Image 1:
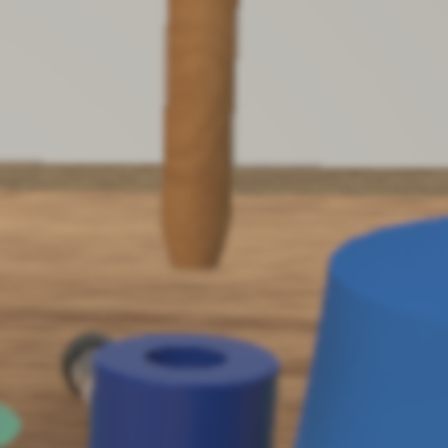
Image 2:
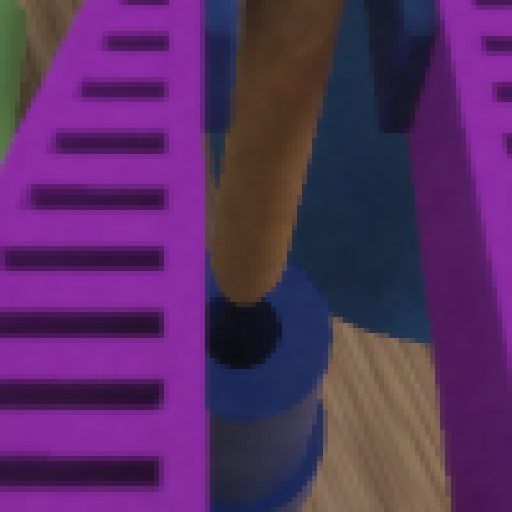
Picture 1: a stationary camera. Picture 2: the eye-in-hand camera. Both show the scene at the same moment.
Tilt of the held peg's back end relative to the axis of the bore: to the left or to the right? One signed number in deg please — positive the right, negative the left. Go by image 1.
-1.5
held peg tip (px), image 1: [194, 265]
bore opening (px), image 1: [185, 357]
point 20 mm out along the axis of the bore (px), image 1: [195, 189]
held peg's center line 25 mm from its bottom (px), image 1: [201, 47]
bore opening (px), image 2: [239, 328]
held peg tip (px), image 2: [243, 281]
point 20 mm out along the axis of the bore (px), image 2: [247, 246]
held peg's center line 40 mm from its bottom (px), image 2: [281, 73]
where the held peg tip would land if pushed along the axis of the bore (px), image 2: [239, 325]
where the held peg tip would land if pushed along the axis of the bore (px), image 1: [189, 357]
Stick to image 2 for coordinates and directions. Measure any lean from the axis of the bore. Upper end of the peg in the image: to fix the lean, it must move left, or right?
left
